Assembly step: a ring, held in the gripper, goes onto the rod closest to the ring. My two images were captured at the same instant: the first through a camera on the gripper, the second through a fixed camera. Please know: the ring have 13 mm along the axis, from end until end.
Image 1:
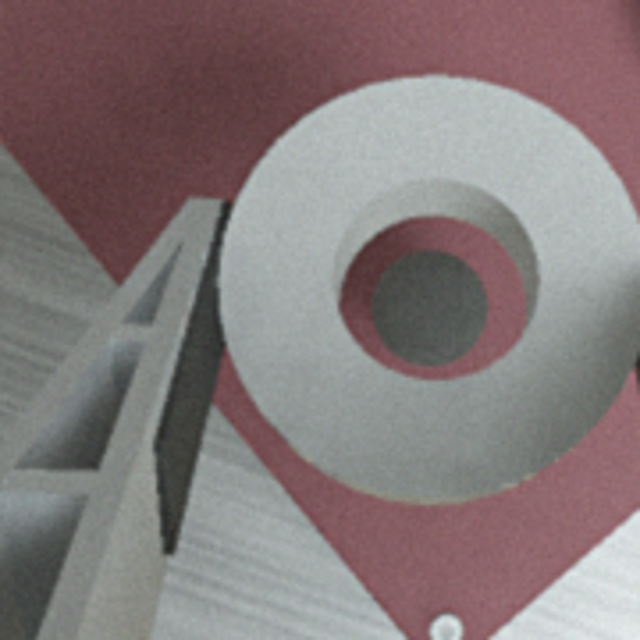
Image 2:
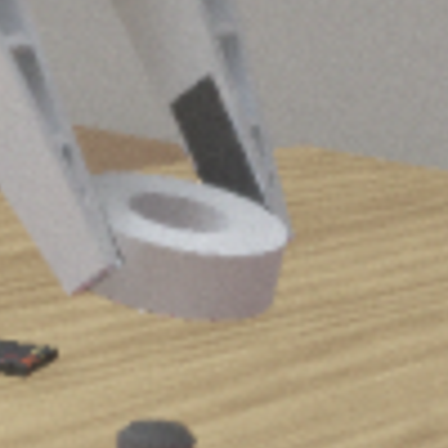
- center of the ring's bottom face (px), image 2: [166, 278]
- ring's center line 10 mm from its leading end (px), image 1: [435, 283]
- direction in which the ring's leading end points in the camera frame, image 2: [-0.22, 0.87, 0.44]
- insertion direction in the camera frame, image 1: [-0.06, 0.08, 1.00]
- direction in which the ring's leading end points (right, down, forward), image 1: [-0.07, 0.27, 0.96]
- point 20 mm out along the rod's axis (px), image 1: [432, 306]

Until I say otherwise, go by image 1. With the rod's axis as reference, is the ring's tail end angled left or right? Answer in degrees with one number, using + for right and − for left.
1.0
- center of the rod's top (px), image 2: [157, 426]
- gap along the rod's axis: 28 mm
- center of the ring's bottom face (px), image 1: [432, 305]
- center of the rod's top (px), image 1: [430, 307]

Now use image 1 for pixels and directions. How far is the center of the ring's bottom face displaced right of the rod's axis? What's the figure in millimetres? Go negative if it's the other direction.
0

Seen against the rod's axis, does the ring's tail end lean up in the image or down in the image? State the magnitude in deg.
up, 11.0°

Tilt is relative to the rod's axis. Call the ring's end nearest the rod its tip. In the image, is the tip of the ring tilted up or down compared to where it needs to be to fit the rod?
down
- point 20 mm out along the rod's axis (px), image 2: [163, 319]
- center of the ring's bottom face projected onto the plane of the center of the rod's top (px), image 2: [157, 426]
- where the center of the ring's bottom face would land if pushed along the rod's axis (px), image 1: [430, 307]
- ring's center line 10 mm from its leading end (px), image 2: [176, 226]
